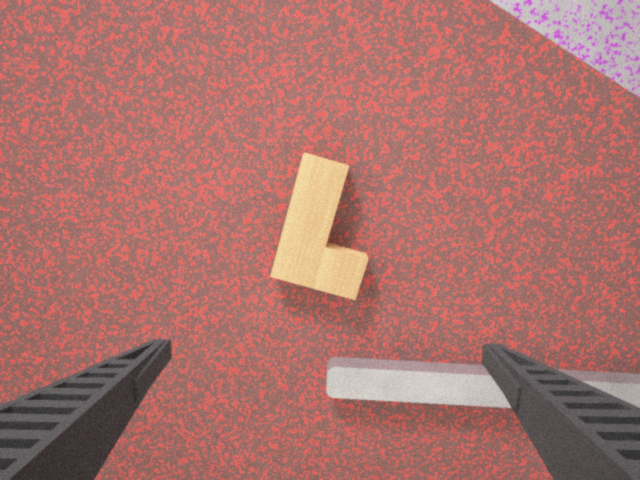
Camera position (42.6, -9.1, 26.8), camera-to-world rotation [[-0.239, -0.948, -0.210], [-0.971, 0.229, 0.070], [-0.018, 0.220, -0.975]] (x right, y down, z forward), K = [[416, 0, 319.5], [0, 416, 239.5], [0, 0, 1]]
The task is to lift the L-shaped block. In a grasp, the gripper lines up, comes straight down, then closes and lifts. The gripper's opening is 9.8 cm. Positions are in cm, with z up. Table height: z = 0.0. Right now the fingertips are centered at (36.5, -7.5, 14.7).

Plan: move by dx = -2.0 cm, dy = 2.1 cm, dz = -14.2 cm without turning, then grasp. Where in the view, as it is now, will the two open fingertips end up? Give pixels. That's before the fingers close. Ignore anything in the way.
(229, 280) and (377, 281)

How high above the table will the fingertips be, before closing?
0.5 cm

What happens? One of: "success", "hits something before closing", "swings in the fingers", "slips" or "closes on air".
slips

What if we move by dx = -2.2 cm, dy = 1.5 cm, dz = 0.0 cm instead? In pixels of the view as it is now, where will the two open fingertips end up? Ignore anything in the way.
(149, 418) and (446, 423)

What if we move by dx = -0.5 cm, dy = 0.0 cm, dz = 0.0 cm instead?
(176, 361) and (484, 366)
